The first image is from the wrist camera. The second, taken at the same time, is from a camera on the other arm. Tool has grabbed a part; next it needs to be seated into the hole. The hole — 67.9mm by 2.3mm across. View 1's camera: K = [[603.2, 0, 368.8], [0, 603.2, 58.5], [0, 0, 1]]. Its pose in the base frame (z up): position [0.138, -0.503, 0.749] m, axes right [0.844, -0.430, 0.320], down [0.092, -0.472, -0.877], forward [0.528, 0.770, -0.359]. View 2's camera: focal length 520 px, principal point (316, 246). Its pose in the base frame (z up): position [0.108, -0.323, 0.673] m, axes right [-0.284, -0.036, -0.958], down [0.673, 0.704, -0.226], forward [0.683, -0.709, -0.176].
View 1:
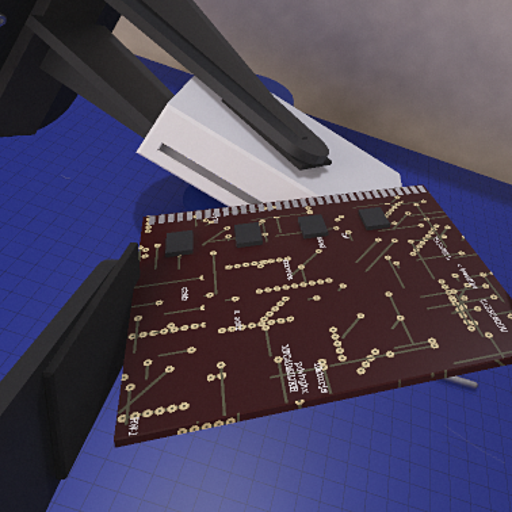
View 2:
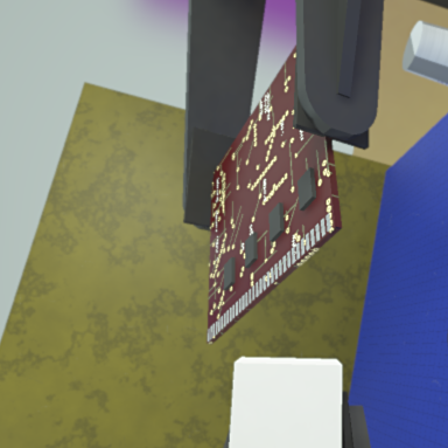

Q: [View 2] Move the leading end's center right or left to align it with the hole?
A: Right
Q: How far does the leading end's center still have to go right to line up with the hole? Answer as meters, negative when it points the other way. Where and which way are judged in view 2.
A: +0.0135
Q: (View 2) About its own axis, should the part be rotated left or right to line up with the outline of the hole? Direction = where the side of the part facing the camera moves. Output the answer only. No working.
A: Left
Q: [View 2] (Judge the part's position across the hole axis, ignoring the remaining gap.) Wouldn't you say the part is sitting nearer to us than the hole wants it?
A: No
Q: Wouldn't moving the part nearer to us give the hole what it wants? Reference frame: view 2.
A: Yes
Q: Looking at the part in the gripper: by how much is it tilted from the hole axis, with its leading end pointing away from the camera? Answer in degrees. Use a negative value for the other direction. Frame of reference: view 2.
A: -14
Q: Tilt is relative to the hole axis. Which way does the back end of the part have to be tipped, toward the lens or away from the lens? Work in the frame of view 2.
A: Toward the lens
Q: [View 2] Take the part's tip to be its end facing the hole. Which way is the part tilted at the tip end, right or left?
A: Right
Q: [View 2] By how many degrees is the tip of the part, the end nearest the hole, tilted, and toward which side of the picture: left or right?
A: 5° to the right
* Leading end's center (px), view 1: (292, 202)
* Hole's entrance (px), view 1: (270, 212)
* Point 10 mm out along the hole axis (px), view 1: (265, 231)
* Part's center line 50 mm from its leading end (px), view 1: (340, 351)
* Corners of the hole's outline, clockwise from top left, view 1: (164, 144), (374, 270), (369, 276), (160, 151)
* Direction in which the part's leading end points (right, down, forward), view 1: [-0.28, -0.27, 0.92]
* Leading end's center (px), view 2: (261, 298)
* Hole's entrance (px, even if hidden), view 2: (317, 370)
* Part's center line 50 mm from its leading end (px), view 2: (257, 133)
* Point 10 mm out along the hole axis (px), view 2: (318, 324)
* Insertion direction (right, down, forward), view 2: [-0.03, 0.96, -0.27]
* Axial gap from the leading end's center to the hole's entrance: 0.0159 m
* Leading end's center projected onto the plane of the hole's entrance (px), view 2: (257, 368)
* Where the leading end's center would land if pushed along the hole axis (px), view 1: (297, 174)
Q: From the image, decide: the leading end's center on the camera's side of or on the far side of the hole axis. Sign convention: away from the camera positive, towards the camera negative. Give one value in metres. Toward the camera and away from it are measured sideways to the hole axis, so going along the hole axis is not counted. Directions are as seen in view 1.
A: -0.0128
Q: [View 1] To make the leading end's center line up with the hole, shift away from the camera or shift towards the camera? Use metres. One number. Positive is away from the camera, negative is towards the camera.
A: +0.0128
